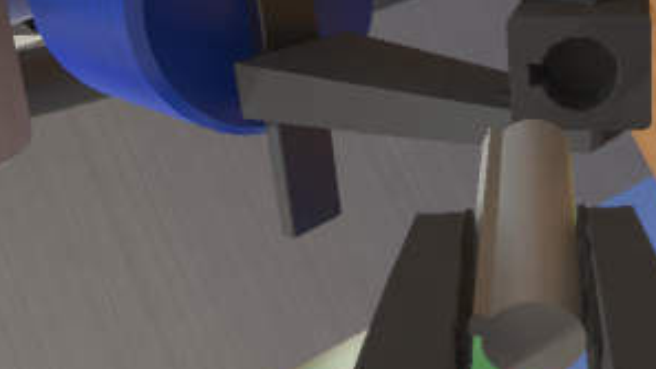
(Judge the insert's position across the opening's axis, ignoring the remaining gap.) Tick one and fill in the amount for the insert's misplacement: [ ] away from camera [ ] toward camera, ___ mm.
Away from camera, 12 mm

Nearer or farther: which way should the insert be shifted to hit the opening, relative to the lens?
Nearer

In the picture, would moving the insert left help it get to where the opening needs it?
No

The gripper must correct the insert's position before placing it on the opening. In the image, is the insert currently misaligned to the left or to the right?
To the left

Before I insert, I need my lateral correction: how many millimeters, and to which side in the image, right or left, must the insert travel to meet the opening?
4 mm, right

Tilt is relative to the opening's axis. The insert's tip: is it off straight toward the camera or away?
Toward, by 7.0°.

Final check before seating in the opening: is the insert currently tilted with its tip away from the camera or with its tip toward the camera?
It is tilted with its tip 7.0° toward the camera.

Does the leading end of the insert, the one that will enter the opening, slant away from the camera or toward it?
toward

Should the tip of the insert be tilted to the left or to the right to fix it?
The tip should be tilted to the right.

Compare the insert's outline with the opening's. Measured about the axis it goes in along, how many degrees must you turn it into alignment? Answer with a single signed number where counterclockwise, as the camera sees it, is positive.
+25.5 degrees
